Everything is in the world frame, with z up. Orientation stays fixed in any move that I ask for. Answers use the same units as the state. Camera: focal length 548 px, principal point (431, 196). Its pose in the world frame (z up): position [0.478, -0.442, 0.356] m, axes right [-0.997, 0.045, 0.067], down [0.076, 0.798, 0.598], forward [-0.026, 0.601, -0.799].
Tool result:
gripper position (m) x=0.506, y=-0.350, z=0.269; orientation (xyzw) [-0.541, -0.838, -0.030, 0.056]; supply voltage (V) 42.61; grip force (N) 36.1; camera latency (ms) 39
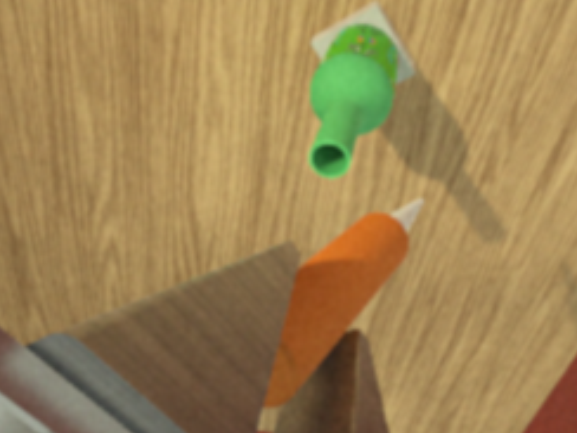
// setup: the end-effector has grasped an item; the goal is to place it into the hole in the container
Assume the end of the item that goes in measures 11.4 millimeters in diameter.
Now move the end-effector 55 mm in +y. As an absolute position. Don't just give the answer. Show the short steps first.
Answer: Now at x=0.506, y=-0.350, z=0.269
Move by x=0.000, y=0.055, z=0.000
x: 0.506 + 0.000 = 0.506
y: -0.350 + 0.055 = -0.295
z: 0.269 + 0.000 = 0.269
Answer: x=0.506, y=-0.295, z=0.269
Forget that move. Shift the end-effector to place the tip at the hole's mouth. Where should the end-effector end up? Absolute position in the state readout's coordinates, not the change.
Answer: x=0.540, y=-0.363, z=0.255
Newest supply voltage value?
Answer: 42.61 V
